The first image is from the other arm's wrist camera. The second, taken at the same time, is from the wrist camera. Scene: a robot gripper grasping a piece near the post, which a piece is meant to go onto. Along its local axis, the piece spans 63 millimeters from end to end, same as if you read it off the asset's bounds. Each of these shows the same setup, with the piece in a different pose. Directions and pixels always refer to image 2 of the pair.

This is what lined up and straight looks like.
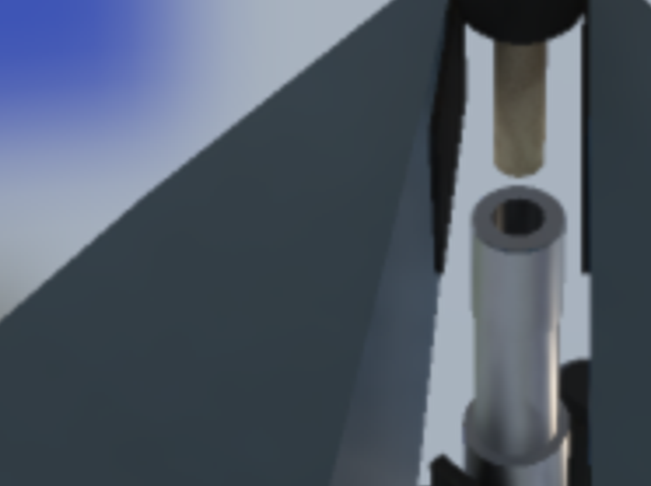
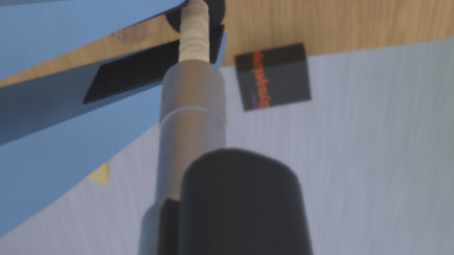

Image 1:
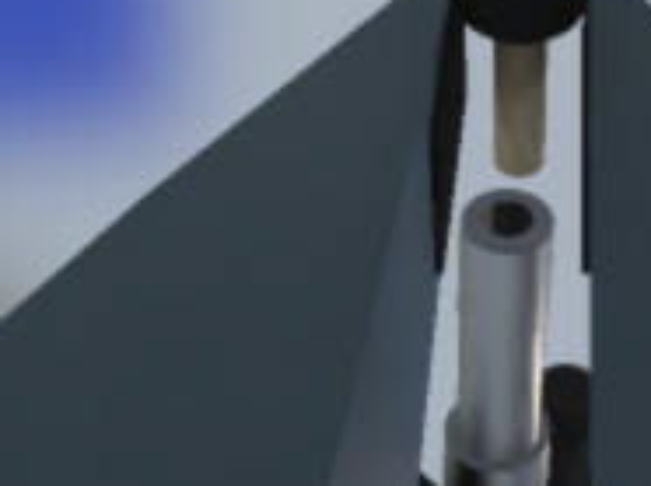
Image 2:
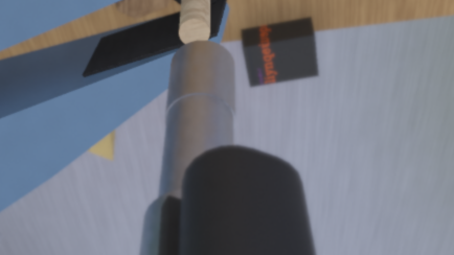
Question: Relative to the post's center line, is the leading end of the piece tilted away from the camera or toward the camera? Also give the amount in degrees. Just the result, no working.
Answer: 2° toward
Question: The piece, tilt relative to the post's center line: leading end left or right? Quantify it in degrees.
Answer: 1° right
